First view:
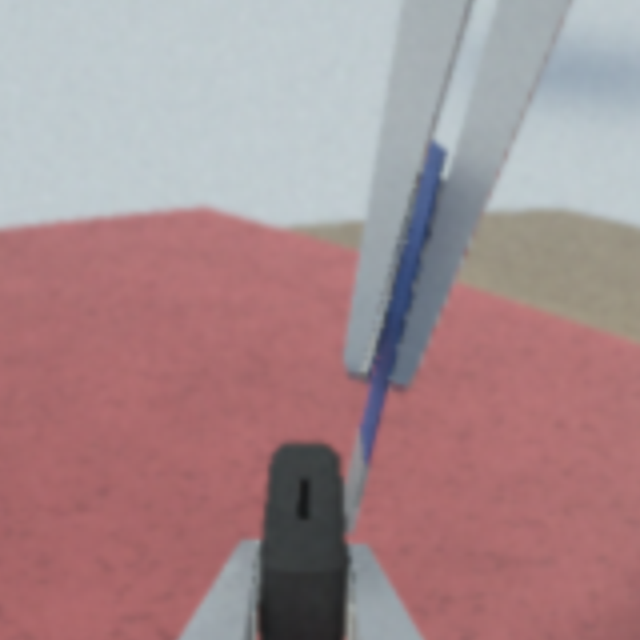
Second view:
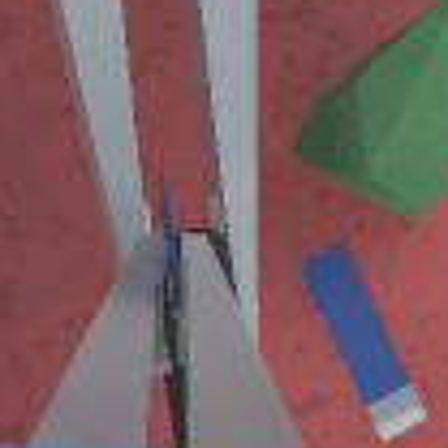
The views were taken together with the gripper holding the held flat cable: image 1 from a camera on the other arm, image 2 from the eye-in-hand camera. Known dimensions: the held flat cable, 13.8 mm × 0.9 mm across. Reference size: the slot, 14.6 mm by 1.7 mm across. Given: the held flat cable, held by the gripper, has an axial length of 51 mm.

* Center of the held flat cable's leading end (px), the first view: (348, 512)
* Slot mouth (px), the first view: (304, 497)
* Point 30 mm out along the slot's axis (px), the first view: (310, 297)
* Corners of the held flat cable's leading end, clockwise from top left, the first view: (343, 491), (349, 492), (353, 535), (346, 534)
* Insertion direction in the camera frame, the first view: [-0.06, 0.92, 0.39]
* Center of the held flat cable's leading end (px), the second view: (169, 276)
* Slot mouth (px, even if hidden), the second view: (213, 346)
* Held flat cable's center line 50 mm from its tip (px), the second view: (170, 228)
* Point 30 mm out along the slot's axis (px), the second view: (260, 328)
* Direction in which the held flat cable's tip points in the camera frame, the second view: [-0.12, 0.16, 0.98]
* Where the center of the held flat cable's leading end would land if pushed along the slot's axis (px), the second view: (166, 279)
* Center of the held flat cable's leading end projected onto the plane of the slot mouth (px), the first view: (347, 533)
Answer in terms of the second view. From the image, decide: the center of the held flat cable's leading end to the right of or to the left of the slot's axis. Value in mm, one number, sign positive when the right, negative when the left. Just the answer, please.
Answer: -8.0
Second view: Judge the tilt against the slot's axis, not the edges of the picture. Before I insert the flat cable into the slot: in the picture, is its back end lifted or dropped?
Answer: Dropped
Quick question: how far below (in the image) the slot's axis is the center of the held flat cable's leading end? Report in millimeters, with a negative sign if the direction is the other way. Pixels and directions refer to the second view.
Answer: -10.7
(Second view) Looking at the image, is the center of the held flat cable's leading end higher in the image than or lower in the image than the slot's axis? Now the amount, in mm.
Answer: Higher, 10.7 mm
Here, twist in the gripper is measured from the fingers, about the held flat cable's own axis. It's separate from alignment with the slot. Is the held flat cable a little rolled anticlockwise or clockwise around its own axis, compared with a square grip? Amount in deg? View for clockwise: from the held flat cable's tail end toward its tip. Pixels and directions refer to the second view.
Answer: Anticlockwise, 11°
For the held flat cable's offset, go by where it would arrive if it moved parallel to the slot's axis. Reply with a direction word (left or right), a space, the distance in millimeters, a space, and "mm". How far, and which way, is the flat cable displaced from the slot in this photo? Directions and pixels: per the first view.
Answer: right 6.2 mm
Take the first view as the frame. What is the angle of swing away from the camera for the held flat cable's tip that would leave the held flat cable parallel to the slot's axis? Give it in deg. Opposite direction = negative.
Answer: 1
